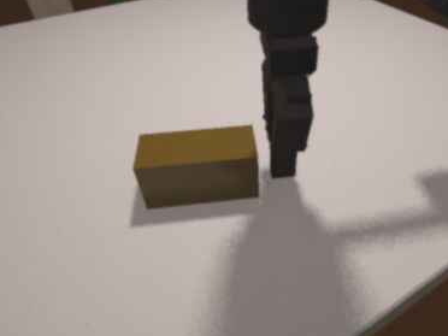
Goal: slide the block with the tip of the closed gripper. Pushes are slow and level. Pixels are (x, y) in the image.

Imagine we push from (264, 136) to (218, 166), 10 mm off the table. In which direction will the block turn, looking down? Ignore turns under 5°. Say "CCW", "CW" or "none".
CW
